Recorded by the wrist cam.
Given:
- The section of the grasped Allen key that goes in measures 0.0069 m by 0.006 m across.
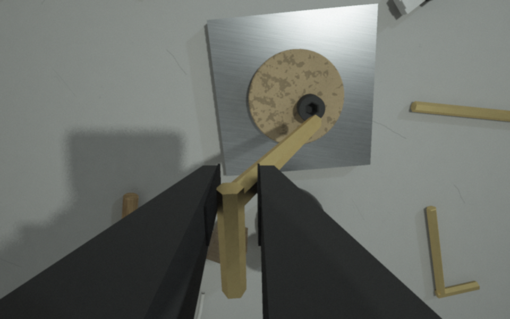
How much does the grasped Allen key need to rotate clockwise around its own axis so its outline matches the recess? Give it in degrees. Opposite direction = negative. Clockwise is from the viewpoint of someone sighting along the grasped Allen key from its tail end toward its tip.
-5
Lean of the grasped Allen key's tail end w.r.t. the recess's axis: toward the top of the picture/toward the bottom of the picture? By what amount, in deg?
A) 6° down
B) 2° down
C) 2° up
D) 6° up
B
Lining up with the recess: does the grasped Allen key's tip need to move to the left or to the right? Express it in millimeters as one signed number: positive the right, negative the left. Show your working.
Tip at [315, 121], recess at [312, 109]
Gap along the axis ≈ 30.8 mm
Pushed straight in, it lands at [305, 109]
Its miss has a component of 7.0 px to the left
Scale that way ≈ 1.76 px/mm
Offset = 7.0 / 1.76 = 4.0 mm
So: 4.0
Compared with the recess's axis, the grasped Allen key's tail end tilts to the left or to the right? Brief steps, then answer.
Tip at [315, 121]
50 mm back along its center line: [276, 157]
If it were straight, that would be at [345, 156]
The difference has a component of 65.6 px to the left
At about 3.09 px/mm, that's 65.6 / 3.09 = 21.2 mm
Its tail end leans asin(21.2 / 50) = 25° that way, so its tip points to the right
So: left
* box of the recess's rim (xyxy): [306, 103, 317, 115]
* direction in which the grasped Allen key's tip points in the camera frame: [0.42, -0.34, 0.84]
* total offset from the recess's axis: 4.0 mm
